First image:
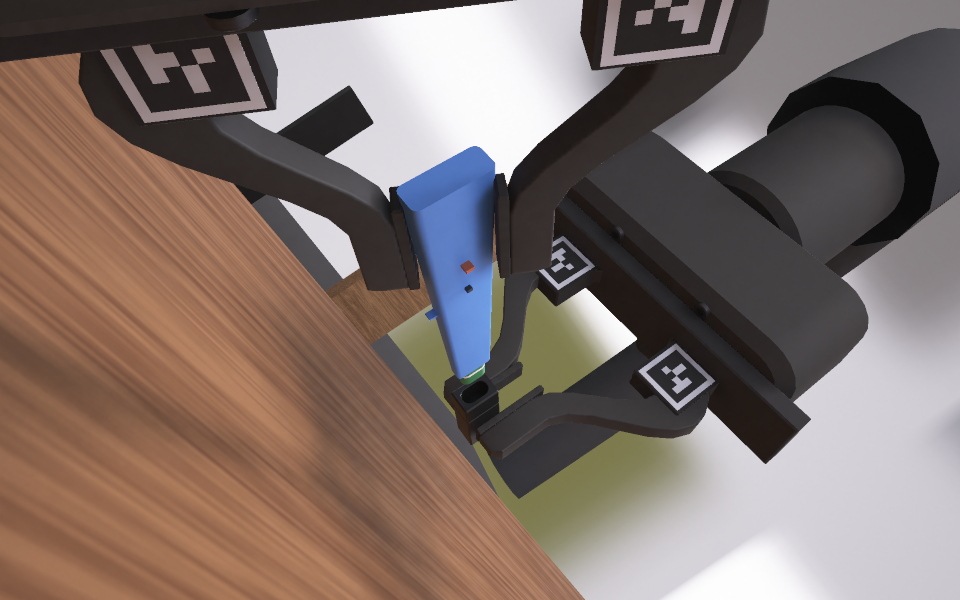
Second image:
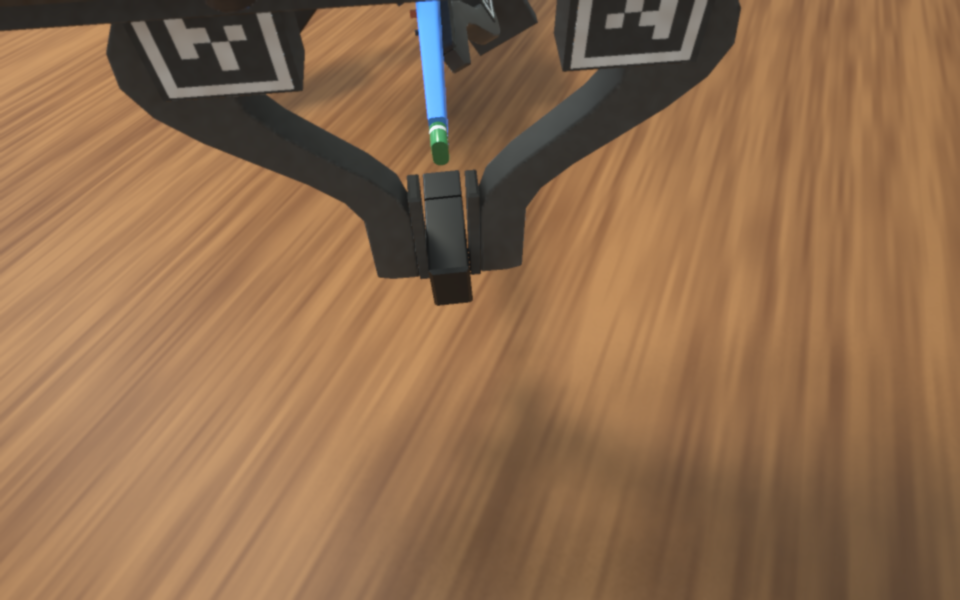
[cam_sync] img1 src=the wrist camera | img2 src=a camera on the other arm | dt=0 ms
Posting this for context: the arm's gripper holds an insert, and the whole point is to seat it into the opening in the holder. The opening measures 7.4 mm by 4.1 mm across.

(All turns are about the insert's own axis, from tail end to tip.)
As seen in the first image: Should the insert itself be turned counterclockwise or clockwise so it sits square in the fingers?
clockwise
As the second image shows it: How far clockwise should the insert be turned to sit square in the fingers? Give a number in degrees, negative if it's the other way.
-28
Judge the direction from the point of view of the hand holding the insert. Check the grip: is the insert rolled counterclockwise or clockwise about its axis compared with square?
counterclockwise
